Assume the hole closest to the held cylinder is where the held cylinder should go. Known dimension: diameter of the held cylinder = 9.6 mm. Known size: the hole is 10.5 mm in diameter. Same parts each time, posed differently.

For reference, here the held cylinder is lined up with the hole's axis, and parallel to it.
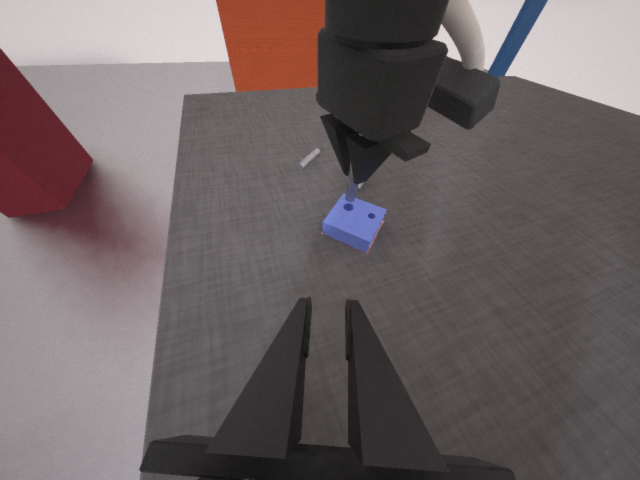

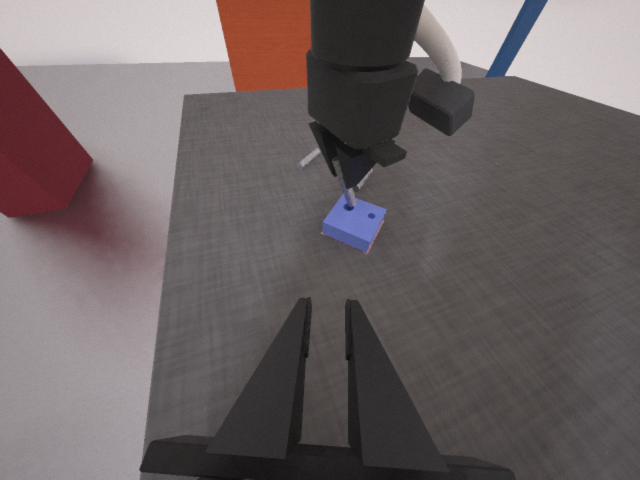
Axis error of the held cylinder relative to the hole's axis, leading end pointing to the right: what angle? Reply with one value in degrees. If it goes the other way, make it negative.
23.9

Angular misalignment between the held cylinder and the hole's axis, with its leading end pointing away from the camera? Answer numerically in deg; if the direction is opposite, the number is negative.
-8.0
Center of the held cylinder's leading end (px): (352, 203)
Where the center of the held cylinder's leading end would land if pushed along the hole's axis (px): (352, 205)

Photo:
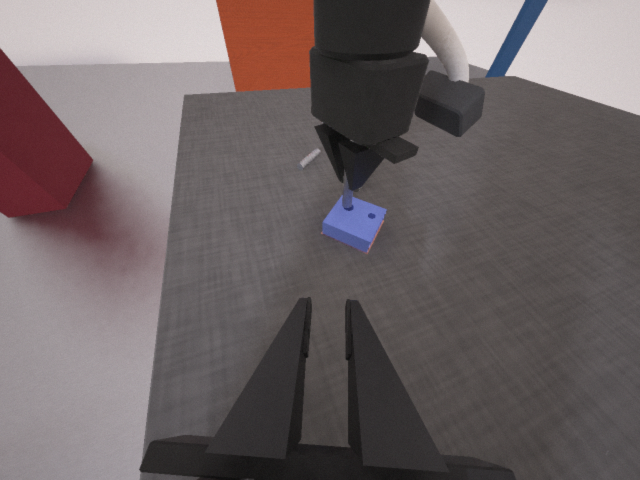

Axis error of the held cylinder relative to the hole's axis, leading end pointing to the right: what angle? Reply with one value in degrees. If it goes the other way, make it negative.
2.4

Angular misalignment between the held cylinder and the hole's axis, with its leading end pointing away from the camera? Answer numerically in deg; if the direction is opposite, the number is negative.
-2.3
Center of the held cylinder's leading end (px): (346, 204)
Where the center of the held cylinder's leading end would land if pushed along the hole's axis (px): (346, 207)
